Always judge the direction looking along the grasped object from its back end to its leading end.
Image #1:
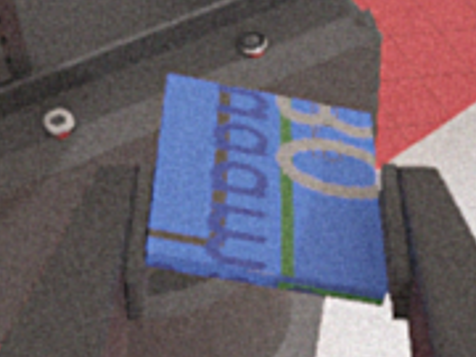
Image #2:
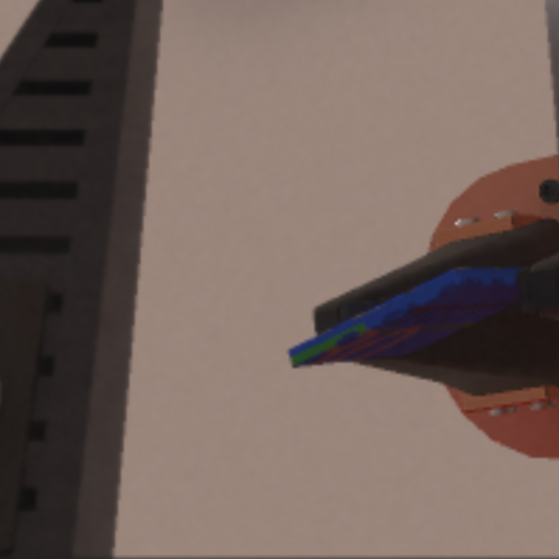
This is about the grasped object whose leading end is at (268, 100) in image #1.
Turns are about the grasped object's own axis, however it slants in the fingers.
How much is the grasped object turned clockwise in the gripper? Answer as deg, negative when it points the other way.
+13
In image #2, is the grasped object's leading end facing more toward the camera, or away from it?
Toward
